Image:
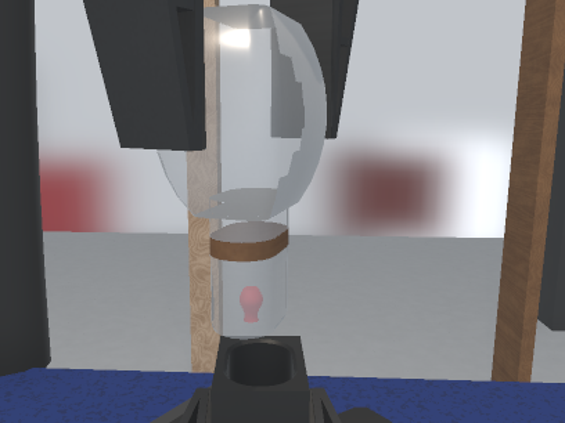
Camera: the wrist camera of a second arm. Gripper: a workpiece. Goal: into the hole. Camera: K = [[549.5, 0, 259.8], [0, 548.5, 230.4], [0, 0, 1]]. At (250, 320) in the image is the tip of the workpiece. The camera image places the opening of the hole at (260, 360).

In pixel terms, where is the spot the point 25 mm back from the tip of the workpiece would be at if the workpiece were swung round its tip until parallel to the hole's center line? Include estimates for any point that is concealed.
(250, 216)
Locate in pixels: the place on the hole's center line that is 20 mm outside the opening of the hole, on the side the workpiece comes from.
(260, 283)
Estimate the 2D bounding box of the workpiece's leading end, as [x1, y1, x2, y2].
[213, 304, 285, 338]
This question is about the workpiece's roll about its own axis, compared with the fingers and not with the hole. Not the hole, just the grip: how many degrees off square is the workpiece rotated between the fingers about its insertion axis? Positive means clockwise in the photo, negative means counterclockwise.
-15°
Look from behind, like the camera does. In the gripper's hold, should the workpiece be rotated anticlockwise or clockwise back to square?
It should be rotated clockwise by 15 degrees.
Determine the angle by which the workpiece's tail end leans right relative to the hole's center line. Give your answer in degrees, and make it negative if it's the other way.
0
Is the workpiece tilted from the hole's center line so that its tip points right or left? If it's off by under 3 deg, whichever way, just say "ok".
ok
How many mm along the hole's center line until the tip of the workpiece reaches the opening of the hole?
11.8 mm
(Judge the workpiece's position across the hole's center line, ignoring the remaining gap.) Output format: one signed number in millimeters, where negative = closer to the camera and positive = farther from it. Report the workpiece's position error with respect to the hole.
-3.3
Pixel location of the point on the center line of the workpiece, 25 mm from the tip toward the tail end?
(250, 216)
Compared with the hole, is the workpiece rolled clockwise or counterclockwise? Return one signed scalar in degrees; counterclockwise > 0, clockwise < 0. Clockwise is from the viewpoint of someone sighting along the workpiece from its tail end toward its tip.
-19
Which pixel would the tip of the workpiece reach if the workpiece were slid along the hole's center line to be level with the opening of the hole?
(250, 366)
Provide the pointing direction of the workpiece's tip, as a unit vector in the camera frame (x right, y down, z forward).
[0.00, 0.98, 0.21]
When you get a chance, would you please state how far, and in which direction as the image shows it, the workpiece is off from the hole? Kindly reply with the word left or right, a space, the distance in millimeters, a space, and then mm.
left 2.3 mm
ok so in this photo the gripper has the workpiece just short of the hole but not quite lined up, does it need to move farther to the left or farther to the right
farther to the right
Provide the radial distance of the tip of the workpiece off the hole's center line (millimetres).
4.1
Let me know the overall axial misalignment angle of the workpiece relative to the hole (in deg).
0
